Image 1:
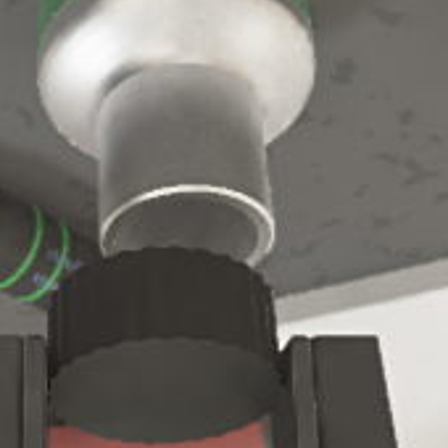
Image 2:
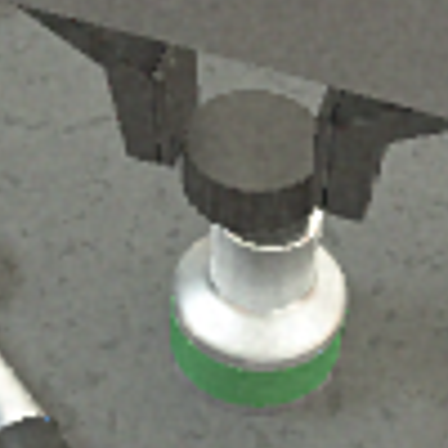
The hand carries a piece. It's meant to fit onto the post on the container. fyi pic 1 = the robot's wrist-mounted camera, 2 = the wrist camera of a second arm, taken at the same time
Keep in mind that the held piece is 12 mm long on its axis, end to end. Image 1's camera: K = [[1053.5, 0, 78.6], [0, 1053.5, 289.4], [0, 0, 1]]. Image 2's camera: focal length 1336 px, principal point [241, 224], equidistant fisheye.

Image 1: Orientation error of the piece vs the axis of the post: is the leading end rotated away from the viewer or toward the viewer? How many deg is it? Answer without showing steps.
0°
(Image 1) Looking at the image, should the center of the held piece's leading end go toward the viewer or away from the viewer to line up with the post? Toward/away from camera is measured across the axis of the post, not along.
Toward
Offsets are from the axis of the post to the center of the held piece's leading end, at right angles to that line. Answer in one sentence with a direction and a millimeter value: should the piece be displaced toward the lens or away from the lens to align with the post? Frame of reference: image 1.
It should be displaced 1.7 mm toward the lens.
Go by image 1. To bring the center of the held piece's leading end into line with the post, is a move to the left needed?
No
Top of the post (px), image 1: [186, 242]
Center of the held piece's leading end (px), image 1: [160, 309]
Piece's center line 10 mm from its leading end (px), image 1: [163, 383]
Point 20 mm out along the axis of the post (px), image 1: [196, 387]
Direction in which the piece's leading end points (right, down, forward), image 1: [0.00, -0.84, 0.54]
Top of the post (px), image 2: [268, 207]
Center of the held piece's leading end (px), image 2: [251, 180]
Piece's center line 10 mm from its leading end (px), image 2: [254, 144]
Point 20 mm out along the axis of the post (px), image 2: [276, 136]
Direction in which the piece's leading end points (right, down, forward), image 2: [-0.06, 0.66, 0.75]
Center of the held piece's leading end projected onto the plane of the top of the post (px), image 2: [248, 209]
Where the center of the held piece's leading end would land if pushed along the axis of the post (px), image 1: [157, 251]
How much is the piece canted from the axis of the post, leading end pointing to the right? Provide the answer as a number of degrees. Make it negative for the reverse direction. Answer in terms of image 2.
0
